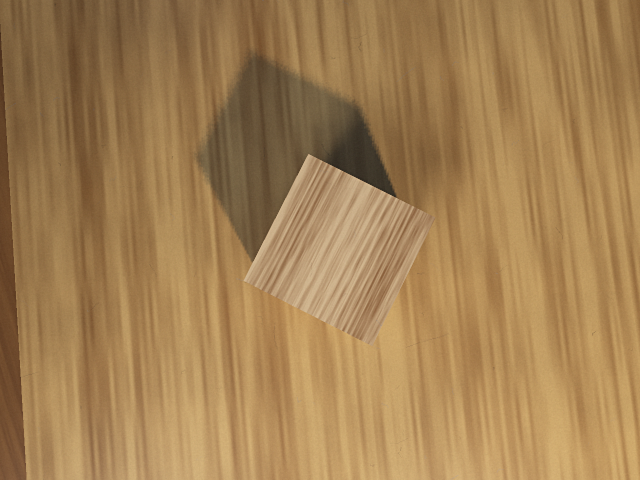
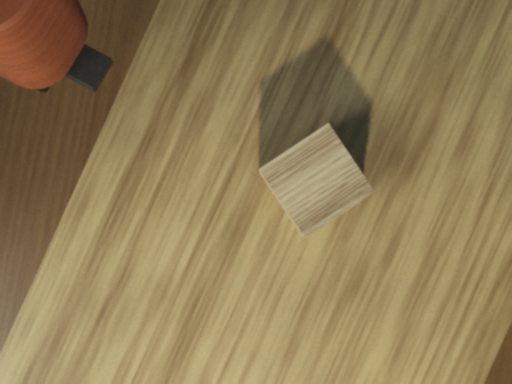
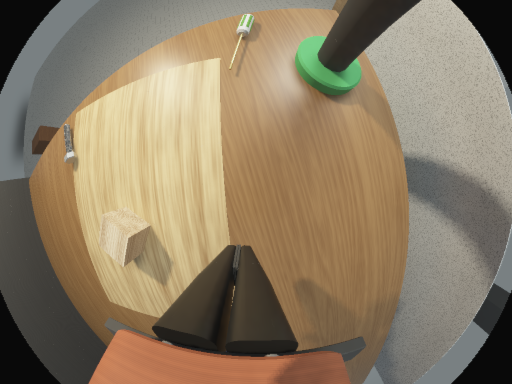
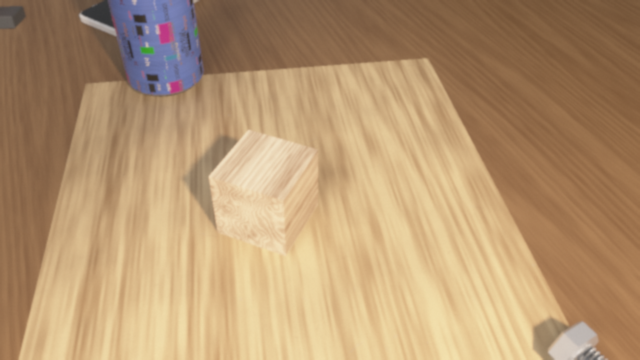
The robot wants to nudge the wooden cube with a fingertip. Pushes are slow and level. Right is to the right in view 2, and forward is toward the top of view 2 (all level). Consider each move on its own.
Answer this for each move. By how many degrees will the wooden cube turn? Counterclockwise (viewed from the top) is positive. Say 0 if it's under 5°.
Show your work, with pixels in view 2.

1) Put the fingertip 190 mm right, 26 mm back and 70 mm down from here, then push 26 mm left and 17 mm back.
Center of mass: (313, 181)
Path: (360, 133) to (322, 159)
Looking along the push, its line passes 9 mm right of the center of mass.
Pushing on the right turns it counterclockwise.
Answer: 28

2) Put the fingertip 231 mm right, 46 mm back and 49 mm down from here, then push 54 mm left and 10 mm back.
Center of mass: (313, 181)
Path: (429, 162) to (345, 177)
Looking along the push, its line passes 1 mm left of the center of mass.
That leaves almost no lever to turn it.
Answer: 0
